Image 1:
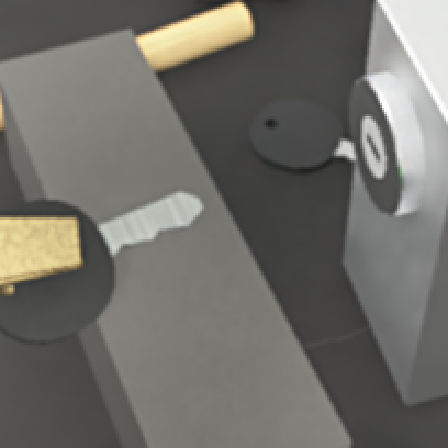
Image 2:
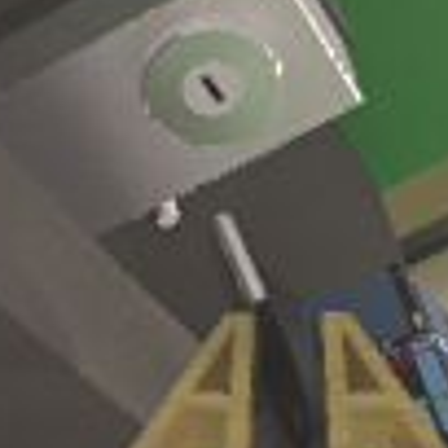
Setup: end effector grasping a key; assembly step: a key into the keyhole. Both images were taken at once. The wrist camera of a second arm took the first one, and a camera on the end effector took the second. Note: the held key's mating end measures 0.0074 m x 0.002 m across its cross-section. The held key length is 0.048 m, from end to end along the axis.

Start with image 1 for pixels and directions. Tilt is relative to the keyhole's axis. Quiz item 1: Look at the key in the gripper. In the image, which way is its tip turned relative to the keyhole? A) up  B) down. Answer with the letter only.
A
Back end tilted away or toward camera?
toward
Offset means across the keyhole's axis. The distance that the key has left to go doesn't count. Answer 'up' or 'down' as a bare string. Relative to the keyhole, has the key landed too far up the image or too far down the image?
down
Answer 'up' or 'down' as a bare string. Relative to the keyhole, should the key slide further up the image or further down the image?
up
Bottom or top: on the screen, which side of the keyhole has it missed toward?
bottom
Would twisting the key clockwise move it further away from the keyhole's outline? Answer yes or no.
Yes
